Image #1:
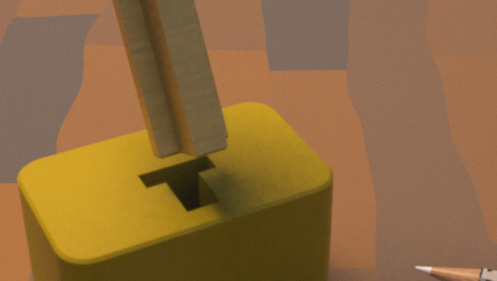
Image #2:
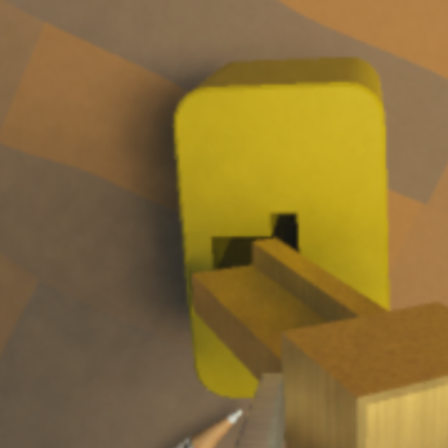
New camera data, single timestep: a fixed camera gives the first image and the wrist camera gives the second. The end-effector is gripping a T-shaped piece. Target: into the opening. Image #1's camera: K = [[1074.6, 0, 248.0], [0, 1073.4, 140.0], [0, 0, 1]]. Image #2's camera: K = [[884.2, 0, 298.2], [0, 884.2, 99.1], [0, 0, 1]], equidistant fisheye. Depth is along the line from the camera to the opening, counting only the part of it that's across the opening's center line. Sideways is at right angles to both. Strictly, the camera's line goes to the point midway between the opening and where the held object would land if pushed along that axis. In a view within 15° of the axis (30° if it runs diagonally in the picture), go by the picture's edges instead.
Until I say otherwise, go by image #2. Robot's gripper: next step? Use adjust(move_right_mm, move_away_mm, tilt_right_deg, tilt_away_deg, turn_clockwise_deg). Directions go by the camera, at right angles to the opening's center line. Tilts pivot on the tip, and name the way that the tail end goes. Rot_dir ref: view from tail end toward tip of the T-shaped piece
adjust(2.5, -4.2, -25, 13, -2)
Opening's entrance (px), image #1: (188,185)
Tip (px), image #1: (200,150)
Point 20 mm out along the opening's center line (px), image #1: (185,131)
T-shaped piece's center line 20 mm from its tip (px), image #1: (183,85)
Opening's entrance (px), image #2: (255,255)
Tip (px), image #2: (234,285)
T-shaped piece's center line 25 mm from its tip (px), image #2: (270,317)
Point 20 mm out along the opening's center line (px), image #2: (246,282)
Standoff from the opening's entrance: 15 mm
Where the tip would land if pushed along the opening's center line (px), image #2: (242,265)
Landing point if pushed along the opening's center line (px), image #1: (201,189)
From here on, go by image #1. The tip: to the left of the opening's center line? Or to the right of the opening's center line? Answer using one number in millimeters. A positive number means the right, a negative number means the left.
4
